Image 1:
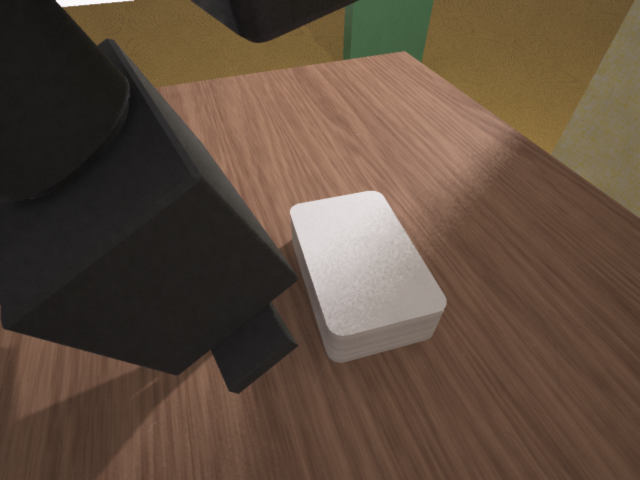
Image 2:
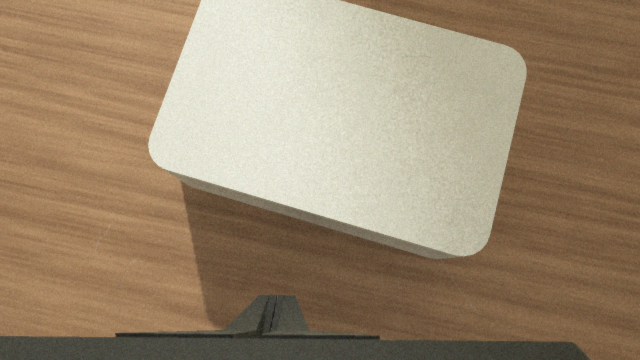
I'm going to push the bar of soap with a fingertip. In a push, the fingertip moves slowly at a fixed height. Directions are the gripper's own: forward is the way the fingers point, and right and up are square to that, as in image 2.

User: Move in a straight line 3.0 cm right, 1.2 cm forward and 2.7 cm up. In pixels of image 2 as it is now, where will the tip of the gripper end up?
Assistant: (403, 184)

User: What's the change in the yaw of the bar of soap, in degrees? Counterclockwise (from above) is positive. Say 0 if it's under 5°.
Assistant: 23

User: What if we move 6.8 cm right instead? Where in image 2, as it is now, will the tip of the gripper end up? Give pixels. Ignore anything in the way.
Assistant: (562, 309)
